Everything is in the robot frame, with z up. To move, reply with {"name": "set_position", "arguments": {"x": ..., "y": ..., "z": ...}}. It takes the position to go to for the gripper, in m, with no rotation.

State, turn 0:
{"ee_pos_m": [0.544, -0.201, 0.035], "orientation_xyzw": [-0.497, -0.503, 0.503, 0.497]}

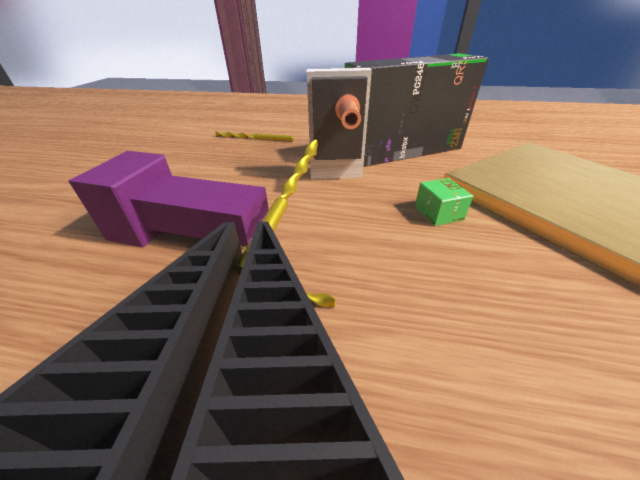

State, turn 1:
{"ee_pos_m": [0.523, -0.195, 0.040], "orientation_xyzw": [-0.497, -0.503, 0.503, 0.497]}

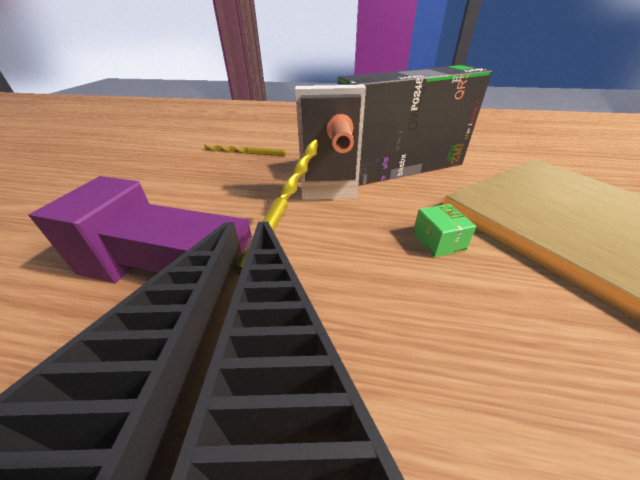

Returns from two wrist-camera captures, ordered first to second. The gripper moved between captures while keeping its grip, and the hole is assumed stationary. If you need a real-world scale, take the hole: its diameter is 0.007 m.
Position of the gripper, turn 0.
[0.544, -0.201, 0.035]

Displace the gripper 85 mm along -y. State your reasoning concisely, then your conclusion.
Now at [0.523, -0.195, 0.040]
Move by [0.000, -0.085, 0.000]
x: 0.523 + 0.000 = 0.523
y: -0.195 - 0.085 = -0.280
z: 0.040 + 0.000 = 0.040
So: {"name": "set_position", "arguments": {"x": 0.523, "y": -0.280, "z": 0.040}}

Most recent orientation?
[-0.497, -0.503, 0.503, 0.497]
